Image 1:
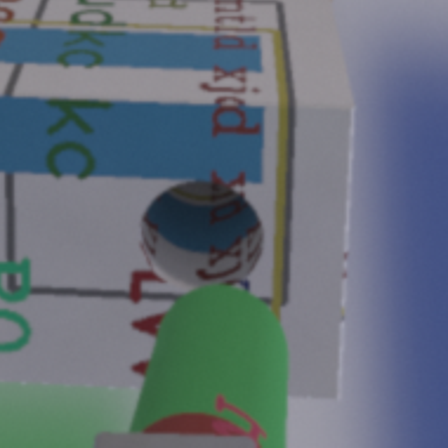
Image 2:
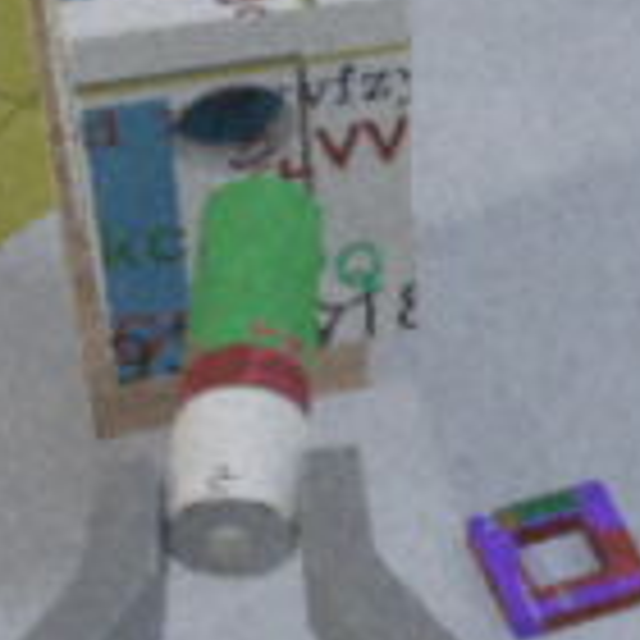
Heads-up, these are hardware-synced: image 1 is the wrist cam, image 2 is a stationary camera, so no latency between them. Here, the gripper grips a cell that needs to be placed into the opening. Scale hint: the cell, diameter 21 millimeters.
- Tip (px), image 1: [221, 351]
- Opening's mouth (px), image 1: [201, 237]
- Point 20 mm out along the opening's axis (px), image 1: [198, 312]
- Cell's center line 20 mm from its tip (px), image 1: [211, 419]
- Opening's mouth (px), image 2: [235, 133]
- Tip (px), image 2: [262, 217]
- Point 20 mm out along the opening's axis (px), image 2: [255, 201]
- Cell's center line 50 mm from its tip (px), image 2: [241, 439]
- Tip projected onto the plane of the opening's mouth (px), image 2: [232, 117]
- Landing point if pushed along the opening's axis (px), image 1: [222, 236]

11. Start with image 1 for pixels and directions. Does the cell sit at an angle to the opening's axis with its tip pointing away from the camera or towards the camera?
Away

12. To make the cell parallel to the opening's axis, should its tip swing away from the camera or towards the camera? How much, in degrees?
Towards, 15 degrees

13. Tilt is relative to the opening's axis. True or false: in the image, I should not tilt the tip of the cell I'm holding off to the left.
False

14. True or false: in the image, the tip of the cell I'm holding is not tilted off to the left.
True
